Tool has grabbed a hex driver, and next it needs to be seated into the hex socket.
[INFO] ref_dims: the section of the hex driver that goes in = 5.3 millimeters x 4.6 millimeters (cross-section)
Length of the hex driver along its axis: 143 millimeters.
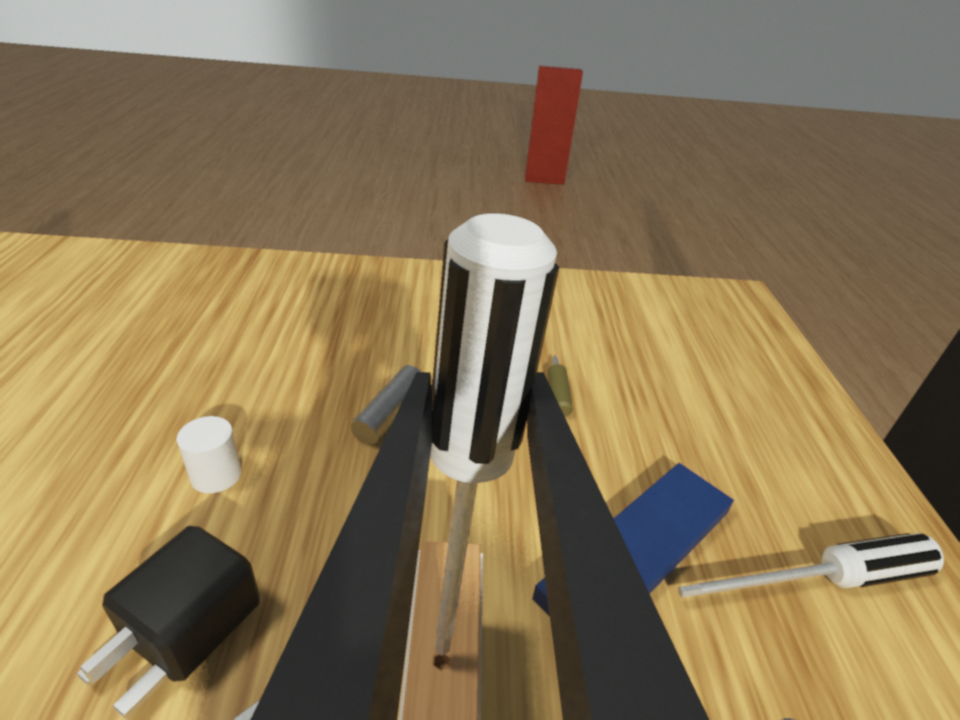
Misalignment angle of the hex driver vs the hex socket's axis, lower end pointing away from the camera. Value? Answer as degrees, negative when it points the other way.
-2

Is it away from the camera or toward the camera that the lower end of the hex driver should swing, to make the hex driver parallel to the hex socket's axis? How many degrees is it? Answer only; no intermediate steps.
Away, 2 degrees

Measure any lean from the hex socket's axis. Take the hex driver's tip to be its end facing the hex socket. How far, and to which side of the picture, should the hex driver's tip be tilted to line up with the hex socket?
2° to the right

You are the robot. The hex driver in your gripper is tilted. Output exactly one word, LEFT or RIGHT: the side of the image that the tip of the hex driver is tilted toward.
LEFT

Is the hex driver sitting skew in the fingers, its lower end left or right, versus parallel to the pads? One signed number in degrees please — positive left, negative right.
7
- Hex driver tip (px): [442, 648]
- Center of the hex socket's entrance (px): [441, 660]
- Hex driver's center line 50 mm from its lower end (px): [457, 549]
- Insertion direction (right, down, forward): [-0.08, 0.79, 0.61]
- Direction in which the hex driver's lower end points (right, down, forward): [-0.12, 0.81, 0.57]
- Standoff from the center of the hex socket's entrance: 0.0082 m
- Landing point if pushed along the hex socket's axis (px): [441, 660]
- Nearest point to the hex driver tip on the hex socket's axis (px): [442, 648]
